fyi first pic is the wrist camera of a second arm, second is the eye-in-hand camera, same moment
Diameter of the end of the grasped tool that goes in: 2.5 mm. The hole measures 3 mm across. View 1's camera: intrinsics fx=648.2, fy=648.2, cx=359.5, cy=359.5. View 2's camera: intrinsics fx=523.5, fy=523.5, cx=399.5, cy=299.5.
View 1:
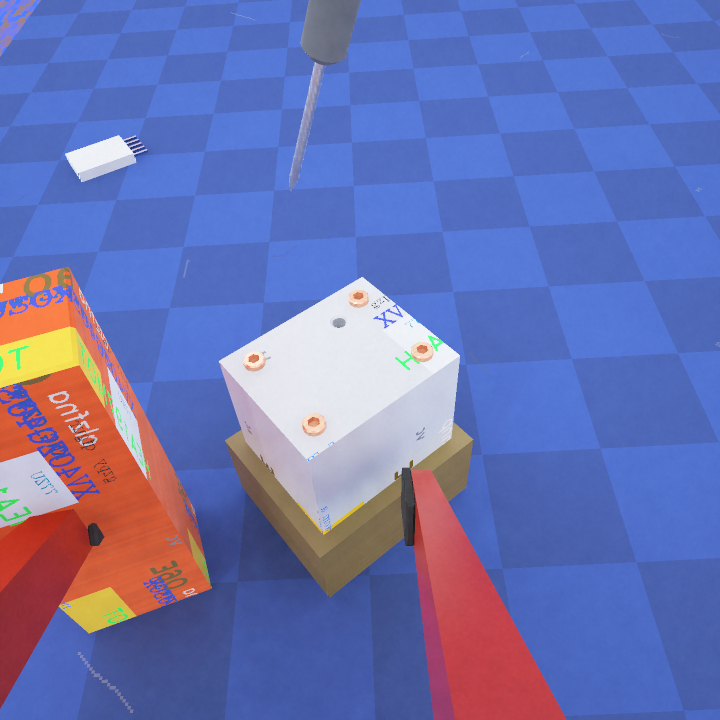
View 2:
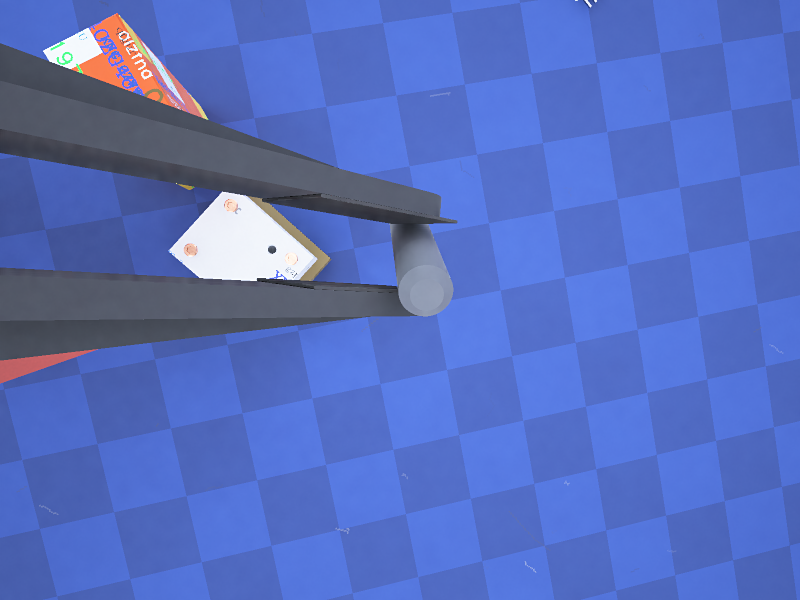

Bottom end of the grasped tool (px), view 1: [290, 190]
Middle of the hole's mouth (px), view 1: [338, 321]
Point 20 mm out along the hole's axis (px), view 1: [331, 250]
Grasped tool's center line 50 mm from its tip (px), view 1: [333, 8]
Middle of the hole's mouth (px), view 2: [271, 249]
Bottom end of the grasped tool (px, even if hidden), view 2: [399, 191]
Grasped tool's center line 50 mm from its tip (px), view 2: [408, 224]
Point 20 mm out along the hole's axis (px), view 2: [263, 247]
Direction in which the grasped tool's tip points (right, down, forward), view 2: [-0.05, -0.38, 0.93]
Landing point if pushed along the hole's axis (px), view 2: [399, 191]
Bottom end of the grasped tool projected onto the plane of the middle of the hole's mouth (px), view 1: [291, 191]

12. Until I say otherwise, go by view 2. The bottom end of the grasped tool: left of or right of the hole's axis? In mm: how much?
Right, 45.9 mm

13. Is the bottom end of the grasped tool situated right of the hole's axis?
Yes

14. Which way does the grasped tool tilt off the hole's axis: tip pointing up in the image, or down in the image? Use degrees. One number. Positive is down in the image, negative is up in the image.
-19

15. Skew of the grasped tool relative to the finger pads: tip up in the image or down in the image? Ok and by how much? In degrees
Up, 19 degrees

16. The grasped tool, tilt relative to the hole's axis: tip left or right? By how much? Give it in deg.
Right, 3 degrees

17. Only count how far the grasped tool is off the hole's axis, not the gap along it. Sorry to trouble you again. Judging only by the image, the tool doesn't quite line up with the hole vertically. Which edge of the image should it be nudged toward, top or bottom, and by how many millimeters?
Bottom, 21.4 mm

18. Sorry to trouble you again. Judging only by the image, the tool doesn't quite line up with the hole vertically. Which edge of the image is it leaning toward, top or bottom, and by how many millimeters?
Top, 21.4 mm
